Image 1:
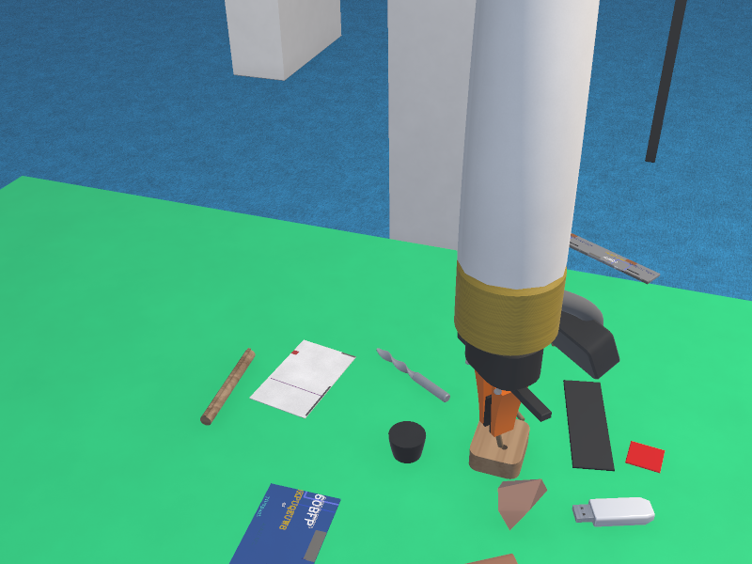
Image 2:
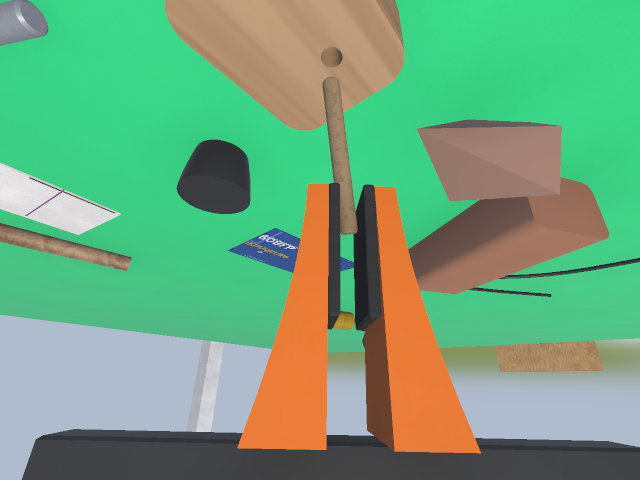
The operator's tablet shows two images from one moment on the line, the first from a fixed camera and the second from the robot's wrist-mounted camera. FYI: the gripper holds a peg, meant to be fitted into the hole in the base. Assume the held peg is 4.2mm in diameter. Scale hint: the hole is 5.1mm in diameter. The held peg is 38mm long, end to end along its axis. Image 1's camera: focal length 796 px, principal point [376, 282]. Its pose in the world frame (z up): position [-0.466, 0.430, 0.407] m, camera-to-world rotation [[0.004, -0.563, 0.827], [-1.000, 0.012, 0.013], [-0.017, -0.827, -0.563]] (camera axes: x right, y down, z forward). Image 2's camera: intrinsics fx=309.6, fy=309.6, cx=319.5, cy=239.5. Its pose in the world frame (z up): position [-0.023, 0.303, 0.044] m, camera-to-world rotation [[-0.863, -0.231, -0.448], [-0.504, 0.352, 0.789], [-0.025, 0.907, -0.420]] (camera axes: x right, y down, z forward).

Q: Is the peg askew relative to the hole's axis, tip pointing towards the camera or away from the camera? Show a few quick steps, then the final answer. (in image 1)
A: If it were straight, the peg would be seen about 45° from end-on
It's seen about 28° from end-on
Its rear end leans 45 - 28 = 17° towards the camera, so its tip points away from the camera
=> Away
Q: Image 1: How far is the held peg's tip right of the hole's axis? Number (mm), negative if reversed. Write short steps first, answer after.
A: Tip at [500, 445], hole at [504, 447]
Gap along the axis ≈ 3.7 mm
Pushed straight in, it lands at [500, 448]
Its miss has a component of 3.7 px left
Scale that way ≈ 1.38 px/mm
Offset = 3.7 / 1.38 = 2.7 mm
=> -2.7
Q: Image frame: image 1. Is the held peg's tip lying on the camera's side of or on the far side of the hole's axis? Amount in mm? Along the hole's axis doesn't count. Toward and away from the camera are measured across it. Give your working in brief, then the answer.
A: Image 1: tip at [500, 445], hole at [504, 447]
Image 2: tip at [330, 81], hole at [331, 57]
Let g be the gap along the axis, d the offset away from image 1's camera, and s the offset to the right in image 1
s ≈ -2.7 mm
In image 1 it looks 1.0 mm out along the axis: 0.7 g + 0.71 d = 1.0
In image 2 it looks 5.0 mm out along the axis: 0.57 g - 0.56 d - 0.6 s = 5.0
Solving: g = 3.7 mm, d = -2.3 mm
=> 2.3 mm to the camera's side
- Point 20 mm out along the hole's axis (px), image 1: [506, 427]
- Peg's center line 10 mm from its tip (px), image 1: [499, 438]
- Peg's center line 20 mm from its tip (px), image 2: [340, 160]
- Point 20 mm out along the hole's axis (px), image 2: [330, 120]
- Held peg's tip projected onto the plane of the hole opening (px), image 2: [330, 71]
